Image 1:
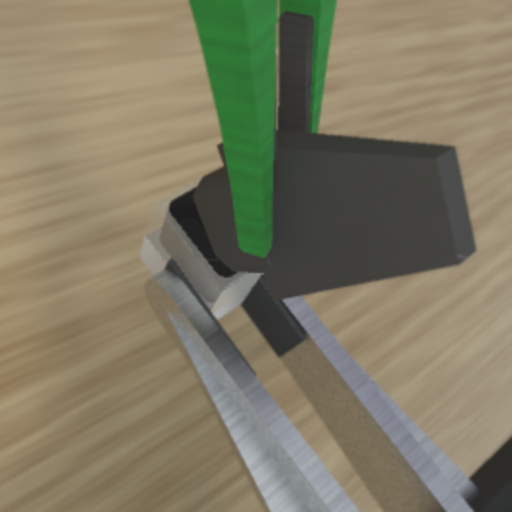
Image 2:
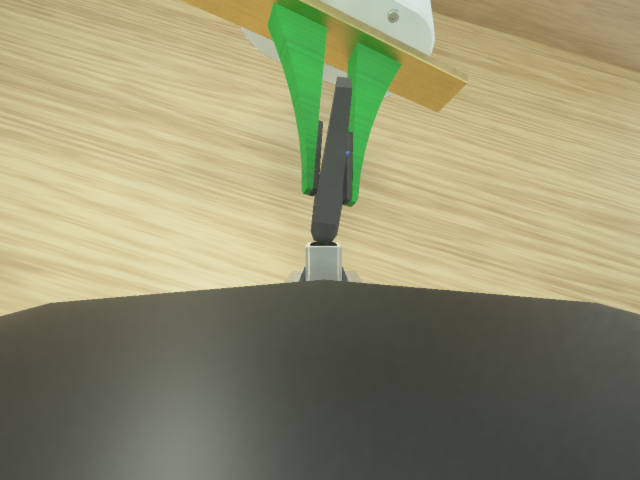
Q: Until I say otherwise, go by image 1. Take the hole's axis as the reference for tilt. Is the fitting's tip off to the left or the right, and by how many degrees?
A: The left, 31°

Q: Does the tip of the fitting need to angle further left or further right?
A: Further right

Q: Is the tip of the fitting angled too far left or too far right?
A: Too far left

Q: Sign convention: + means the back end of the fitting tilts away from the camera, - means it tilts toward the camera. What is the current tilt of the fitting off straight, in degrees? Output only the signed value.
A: -12

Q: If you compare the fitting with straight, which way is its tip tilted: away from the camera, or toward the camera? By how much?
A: Away from the camera, 12 degrees

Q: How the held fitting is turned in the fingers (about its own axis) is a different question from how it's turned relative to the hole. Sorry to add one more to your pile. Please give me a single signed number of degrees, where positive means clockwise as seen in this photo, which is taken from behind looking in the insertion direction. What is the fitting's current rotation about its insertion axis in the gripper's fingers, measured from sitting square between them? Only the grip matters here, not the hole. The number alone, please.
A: 12

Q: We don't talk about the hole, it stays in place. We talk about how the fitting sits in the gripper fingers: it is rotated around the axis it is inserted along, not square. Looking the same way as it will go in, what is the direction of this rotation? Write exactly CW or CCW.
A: CW
